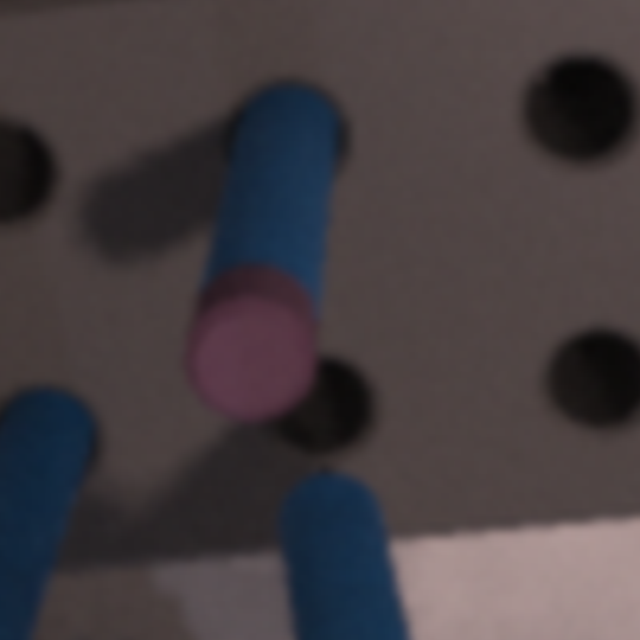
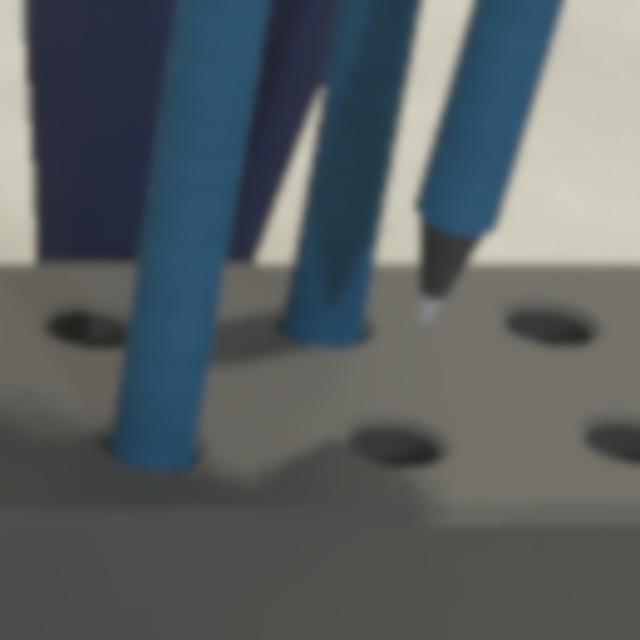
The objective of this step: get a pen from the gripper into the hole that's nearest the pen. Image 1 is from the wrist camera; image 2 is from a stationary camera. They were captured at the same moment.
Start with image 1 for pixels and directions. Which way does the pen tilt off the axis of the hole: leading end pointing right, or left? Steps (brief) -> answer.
Leading end at (321, 469)
30 mm back along its center line: (344, 594)
If it were straight, that would be at (312, 597)
The difference has a component of 31.6 px right
At about 11.42 px/mm, that's 31.6 / 11.42 = 2.8 mm
Its rear end leans asin(2.8 / 30) = 5° that way, so its leading end points left
=> left

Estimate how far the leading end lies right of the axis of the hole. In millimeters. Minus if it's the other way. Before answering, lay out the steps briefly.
Leading end at (321, 469), hole at (319, 409)
Gap along the axis ≈ 15.8 mm
Pushed straight in, it lands at (325, 413)
Its miss has a component of 5.9 px right
Scale that way ≈ 9.57 px/mm
Offset = 5.9 / 9.57 = 0.6 mm
=> 0.6

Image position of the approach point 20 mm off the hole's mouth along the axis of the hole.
(313, 481)

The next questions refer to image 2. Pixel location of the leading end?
(424, 321)

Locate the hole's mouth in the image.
(395, 440)

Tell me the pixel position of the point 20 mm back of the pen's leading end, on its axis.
(471, 161)

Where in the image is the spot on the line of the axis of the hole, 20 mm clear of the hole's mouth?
(425, 285)

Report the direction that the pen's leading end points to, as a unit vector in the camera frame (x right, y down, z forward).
[-0.19, 0.82, 0.54]

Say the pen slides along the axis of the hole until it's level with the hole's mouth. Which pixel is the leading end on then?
(400, 442)
